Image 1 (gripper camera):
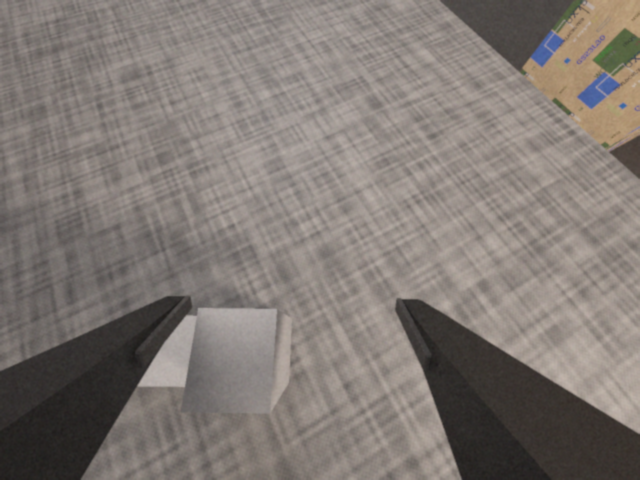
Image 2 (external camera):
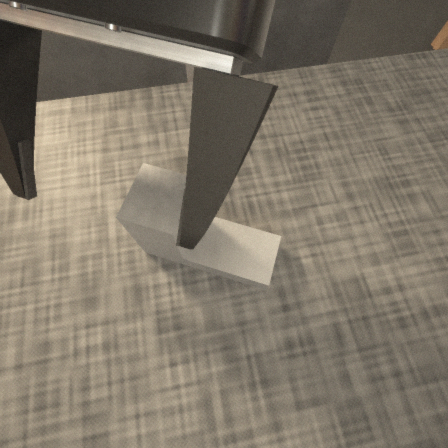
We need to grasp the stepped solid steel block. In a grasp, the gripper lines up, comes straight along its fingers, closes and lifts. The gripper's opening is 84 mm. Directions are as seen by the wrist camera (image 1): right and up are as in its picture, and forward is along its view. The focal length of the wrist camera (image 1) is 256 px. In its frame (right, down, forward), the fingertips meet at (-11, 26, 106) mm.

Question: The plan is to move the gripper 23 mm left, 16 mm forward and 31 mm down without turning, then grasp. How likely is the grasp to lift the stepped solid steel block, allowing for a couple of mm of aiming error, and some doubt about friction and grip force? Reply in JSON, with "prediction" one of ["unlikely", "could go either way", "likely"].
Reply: {"prediction": "likely"}

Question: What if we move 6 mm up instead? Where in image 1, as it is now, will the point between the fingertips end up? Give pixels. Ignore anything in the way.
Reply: (293, 288)

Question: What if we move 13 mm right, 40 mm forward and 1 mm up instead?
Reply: (323, 283)

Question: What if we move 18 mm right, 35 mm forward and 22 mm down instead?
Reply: (332, 326)

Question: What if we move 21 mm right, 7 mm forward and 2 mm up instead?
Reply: (343, 293)

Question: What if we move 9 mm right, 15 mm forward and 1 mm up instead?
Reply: (316, 293)

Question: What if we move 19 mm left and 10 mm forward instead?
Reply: (253, 297)

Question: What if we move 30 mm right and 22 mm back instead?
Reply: (377, 318)
